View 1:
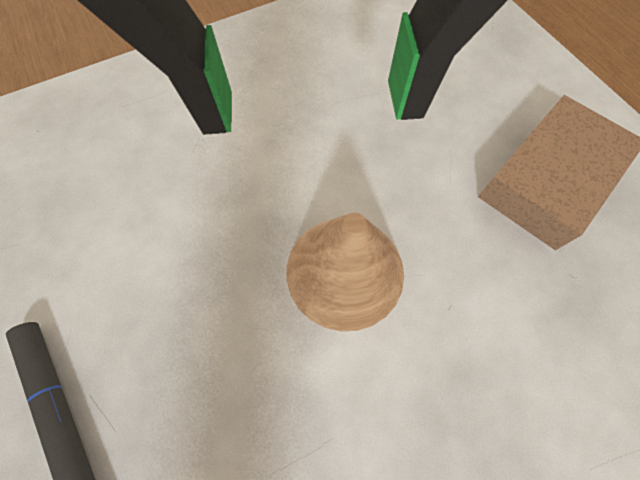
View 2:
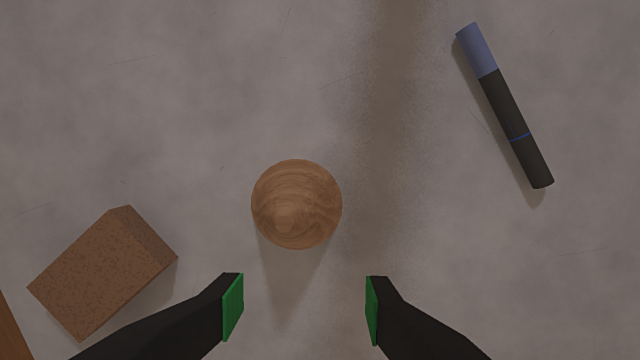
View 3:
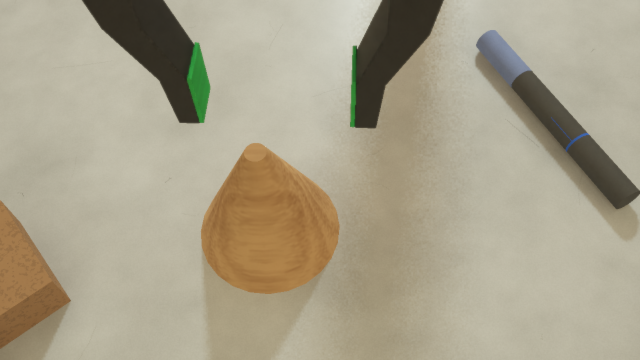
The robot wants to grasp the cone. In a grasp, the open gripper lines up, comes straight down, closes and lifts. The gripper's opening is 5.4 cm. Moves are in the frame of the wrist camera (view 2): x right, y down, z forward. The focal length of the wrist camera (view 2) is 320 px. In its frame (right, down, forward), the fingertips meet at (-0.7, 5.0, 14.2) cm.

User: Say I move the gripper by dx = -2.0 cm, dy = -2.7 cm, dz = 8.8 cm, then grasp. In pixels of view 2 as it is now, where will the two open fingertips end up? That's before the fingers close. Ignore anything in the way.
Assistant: (245, 211) and (320, 213)

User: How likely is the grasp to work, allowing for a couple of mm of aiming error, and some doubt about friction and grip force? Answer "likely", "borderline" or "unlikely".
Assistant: borderline

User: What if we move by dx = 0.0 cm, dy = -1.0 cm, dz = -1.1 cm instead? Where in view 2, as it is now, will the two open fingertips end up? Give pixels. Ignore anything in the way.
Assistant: (237, 276) and (369, 279)

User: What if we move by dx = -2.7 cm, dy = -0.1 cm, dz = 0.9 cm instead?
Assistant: (192, 283) and (306, 286)

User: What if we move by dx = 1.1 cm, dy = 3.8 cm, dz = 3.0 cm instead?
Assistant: (276, 341) and (377, 344)

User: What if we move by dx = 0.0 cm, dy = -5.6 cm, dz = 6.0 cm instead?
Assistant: (266, 169) and (351, 170)

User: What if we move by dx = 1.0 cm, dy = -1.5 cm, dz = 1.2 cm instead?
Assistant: (271, 251) and (383, 254)

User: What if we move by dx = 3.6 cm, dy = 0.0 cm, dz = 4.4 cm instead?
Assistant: (323, 265) and (416, 267)

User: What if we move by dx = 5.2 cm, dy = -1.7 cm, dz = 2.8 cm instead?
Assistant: (353, 241) and (455, 243)
